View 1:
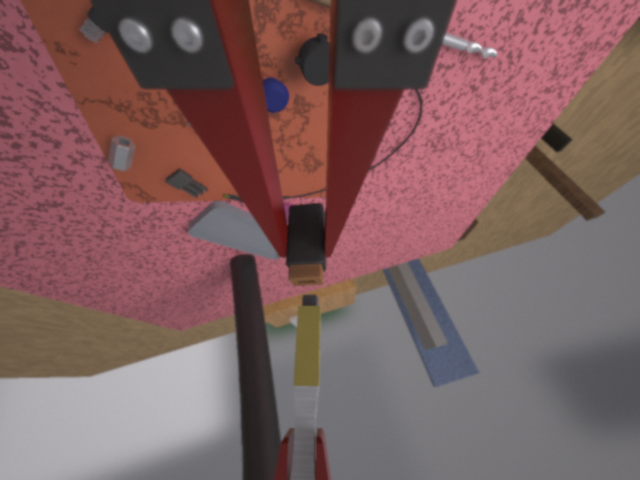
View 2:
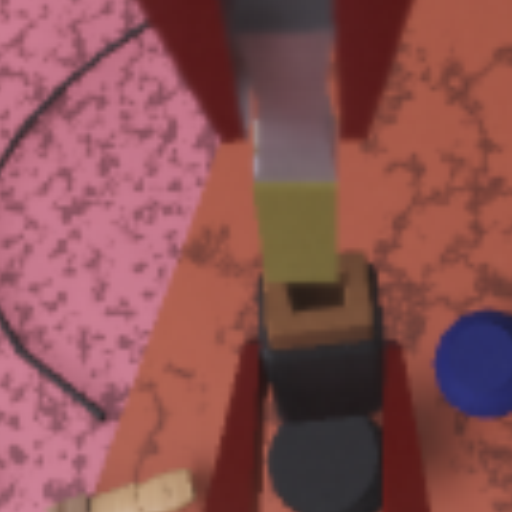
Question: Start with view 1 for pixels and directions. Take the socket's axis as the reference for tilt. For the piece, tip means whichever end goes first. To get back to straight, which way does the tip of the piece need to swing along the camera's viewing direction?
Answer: Toward the camera

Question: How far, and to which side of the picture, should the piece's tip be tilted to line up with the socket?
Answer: 2° to the left

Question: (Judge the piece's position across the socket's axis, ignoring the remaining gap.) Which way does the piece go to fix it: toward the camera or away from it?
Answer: Toward the camera, 1.0 mm.

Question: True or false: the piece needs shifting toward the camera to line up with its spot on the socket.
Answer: True

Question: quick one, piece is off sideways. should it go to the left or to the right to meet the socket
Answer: to the left

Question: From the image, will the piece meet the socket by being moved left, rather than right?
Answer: Yes

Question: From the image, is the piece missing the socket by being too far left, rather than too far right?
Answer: No
